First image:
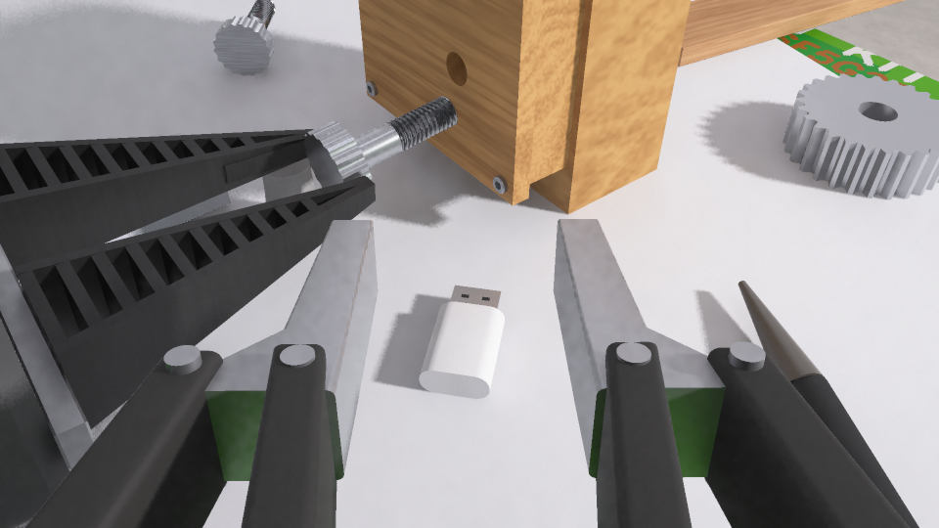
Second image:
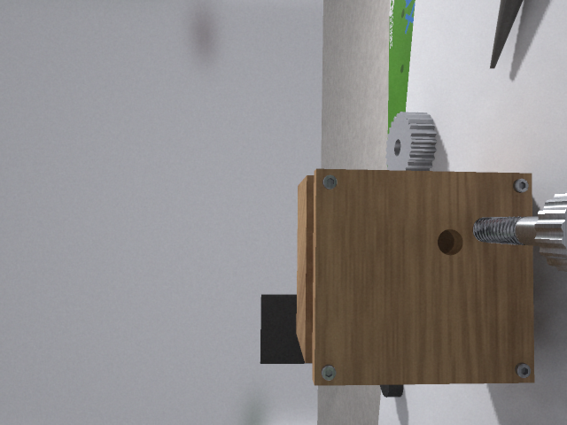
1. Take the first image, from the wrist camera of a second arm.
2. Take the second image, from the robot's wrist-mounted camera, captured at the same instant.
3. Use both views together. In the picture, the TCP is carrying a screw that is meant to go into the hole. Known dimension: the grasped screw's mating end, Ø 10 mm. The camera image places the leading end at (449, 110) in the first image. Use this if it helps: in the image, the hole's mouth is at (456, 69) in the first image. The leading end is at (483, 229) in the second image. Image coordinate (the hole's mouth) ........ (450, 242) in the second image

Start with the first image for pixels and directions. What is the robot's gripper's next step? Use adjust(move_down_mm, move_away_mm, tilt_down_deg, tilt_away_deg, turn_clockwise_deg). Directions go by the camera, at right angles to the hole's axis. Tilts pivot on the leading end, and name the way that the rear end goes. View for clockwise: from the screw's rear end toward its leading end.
adjust(-10.9, -1.1, -5, -3, 0)
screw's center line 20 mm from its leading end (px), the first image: (395, 136)
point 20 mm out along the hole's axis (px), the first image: (402, 88)
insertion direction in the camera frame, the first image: [0.79, -0.40, 0.46]
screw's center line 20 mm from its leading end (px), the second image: (525, 230)
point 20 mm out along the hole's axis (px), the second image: (479, 245)
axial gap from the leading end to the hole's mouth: 6.9 mm
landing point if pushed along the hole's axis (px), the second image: (472, 229)
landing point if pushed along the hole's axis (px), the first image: (466, 103)
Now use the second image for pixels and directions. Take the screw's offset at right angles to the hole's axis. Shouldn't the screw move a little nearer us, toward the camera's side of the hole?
Yes
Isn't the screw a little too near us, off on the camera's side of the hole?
No
